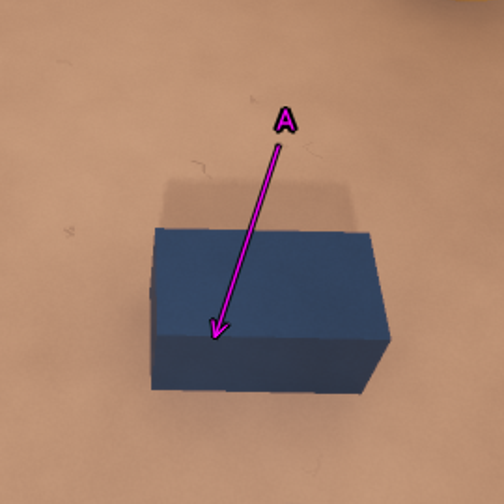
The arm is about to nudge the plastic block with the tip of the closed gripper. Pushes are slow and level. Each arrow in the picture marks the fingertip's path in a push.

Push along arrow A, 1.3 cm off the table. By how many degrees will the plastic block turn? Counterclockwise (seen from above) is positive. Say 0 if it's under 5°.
36
